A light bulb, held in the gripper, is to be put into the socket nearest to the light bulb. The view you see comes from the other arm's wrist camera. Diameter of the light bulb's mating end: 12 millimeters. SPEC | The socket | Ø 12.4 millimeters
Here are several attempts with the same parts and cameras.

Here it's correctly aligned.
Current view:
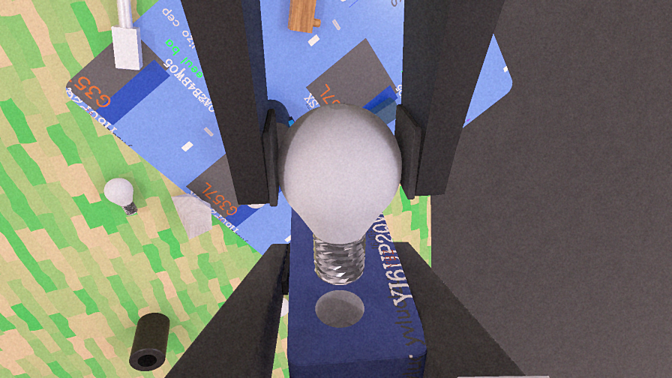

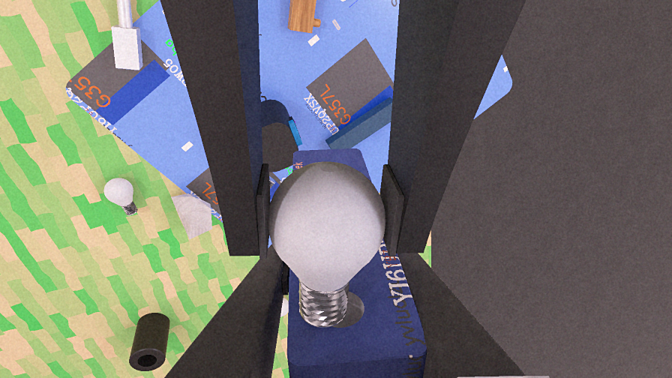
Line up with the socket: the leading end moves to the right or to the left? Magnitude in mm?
Right, 4.2 mm

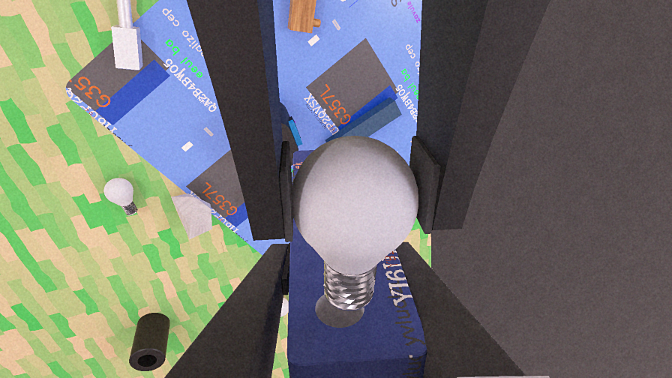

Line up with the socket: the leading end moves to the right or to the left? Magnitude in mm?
Left, 2.2 mm

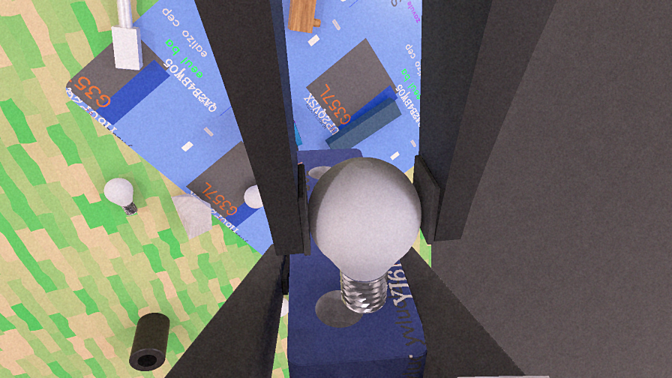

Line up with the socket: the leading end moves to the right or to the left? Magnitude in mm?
Left, 6.2 mm

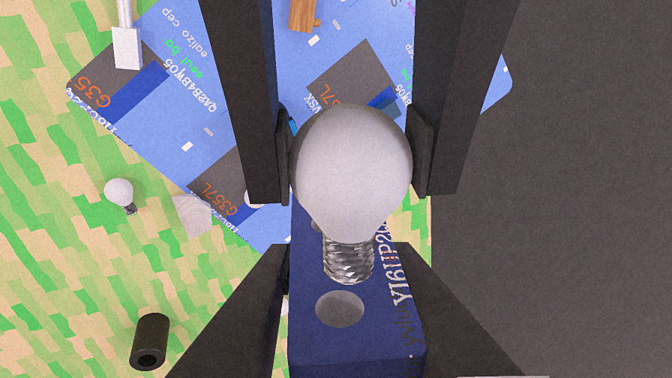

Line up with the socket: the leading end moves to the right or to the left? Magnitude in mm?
Left, 2.2 mm

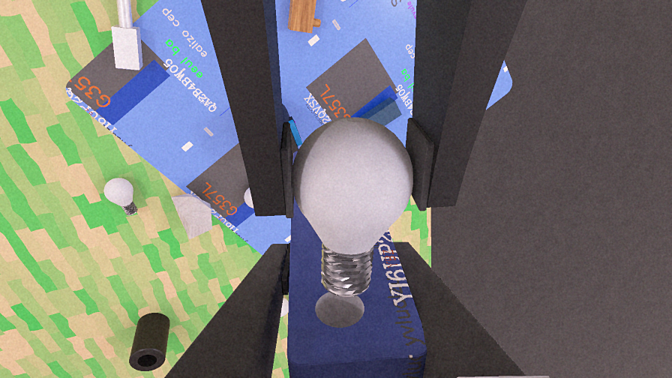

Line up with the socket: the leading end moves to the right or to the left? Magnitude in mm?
Left, 1.5 mm

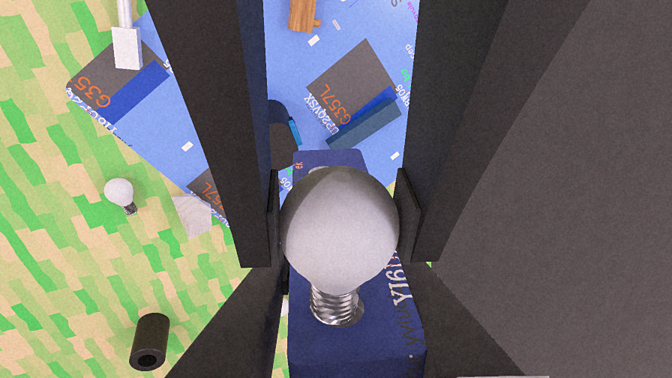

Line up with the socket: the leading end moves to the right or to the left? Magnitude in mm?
Right, 1.5 mm

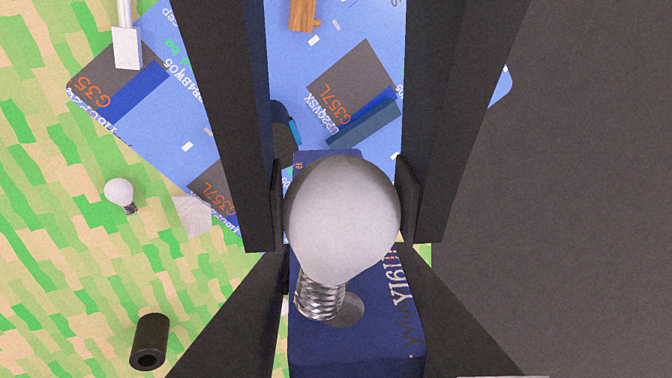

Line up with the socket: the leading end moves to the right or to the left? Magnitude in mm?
Right, 5.6 mm
